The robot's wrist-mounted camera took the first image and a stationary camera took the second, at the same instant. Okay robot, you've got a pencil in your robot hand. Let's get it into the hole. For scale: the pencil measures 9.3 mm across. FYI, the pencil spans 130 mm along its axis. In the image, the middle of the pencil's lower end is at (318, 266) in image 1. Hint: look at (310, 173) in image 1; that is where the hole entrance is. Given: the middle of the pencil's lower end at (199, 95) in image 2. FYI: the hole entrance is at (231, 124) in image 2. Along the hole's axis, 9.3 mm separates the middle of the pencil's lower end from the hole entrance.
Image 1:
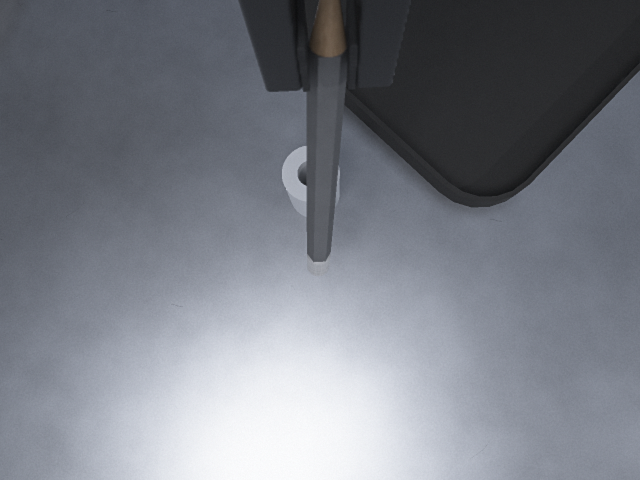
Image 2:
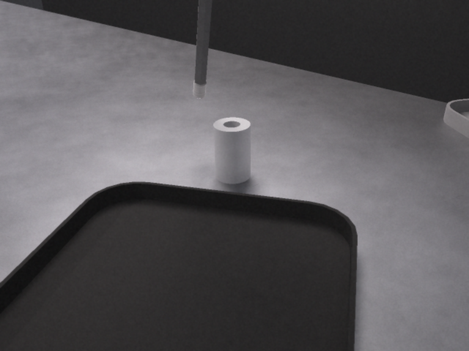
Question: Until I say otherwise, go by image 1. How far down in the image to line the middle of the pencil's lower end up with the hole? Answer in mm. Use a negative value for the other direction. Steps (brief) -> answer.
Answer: Lower end at (318, 266), hole at (310, 173)
Gap along the axis ≈ 9.3 mm
Pushed straight in, it lands at (319, 268)
Its miss has a component of 95.4 px down in the image
Scale that way ≈ 2.28 px/mm
Offset = 95.4 / 2.28 = 41.8 mm
=> -41.8
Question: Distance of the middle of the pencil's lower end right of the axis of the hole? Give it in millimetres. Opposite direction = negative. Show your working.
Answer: Lower end at (318, 266), hole at (310, 173)
Gap along the axis ≈ 9.3 mm
Pushed straight in, it lands at (319, 268)
Its miss has a component of 8.4 px right
Scale that way ≈ 2.32 px/mm
Offset = 8.4 / 2.32 = 3.6 mm
=> 3.6
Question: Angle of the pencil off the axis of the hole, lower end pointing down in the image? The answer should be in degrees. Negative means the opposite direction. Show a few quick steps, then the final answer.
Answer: Lower end at (318, 266)
50 mm back along its center line: (321, 200)
If it were straight, that would be at (312, 253)
The difference has a component of 53.9 px up in the image
At about 3.14 px/mm, that's 53.9 / 3.14 = 17.2 mm
Its upper end leans asin(17.2 / 50) = 20° that way, so its lower end points down in the image
=> 20
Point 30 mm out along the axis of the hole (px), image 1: (306, 152)
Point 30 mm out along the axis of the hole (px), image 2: (230, 81)
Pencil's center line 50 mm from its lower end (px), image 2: (203, 35)
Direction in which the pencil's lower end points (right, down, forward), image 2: [-0.11, 0.66, 0.74]
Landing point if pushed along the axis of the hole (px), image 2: (199, 107)
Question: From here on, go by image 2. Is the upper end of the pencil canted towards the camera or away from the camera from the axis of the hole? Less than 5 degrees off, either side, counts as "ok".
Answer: Towards
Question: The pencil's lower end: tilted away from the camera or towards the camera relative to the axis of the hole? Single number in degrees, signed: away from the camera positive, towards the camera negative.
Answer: 19
